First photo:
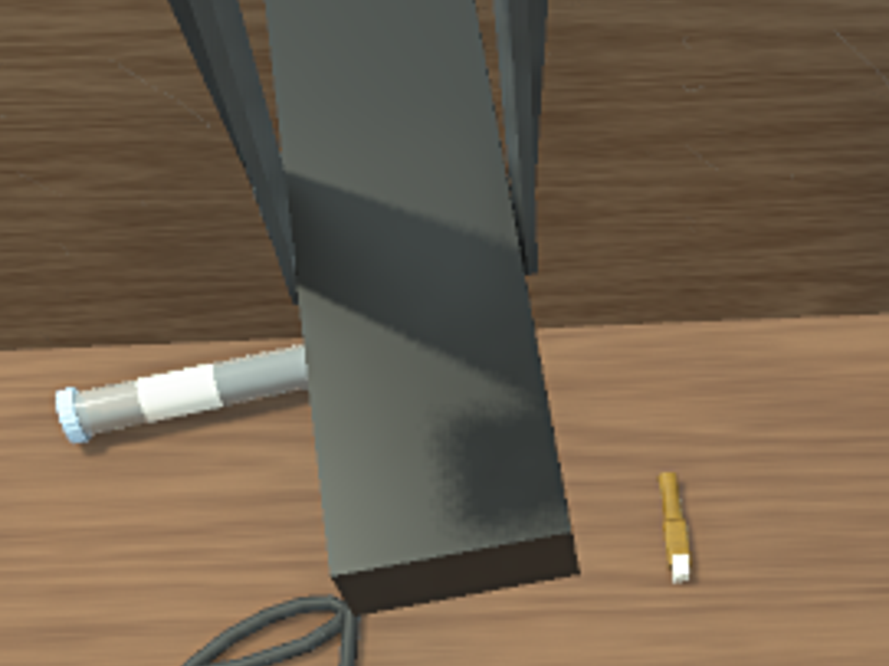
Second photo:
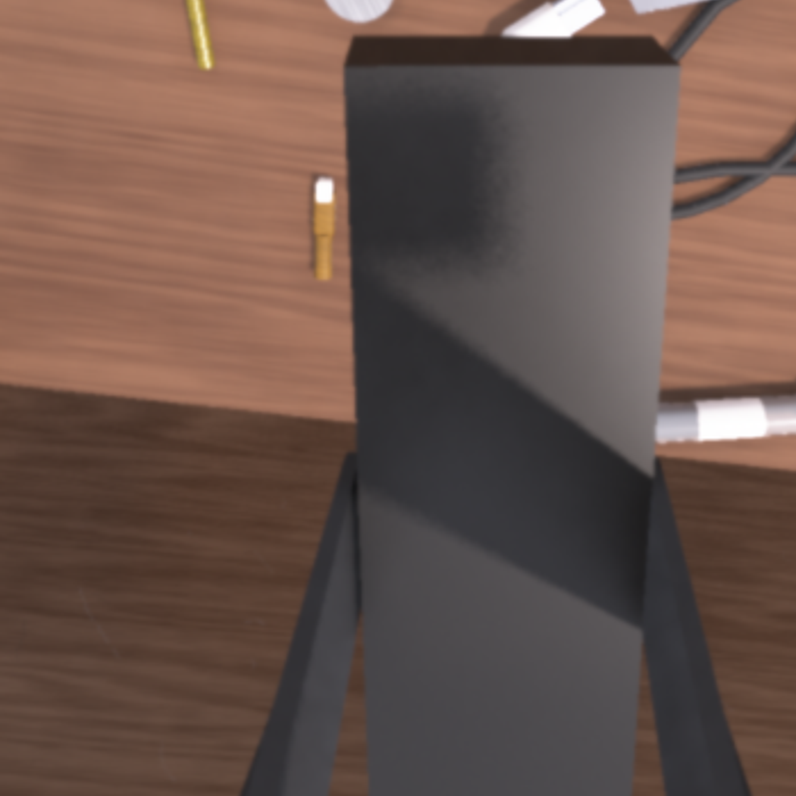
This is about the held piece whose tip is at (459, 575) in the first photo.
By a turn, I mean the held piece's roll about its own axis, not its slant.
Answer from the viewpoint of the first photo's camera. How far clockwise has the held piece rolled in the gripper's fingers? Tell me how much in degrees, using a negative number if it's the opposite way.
-4
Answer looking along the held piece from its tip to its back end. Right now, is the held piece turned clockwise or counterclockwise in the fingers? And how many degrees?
Counterclockwise, 4°
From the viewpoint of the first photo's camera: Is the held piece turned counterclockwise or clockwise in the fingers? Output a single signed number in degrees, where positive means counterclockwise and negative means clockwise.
4
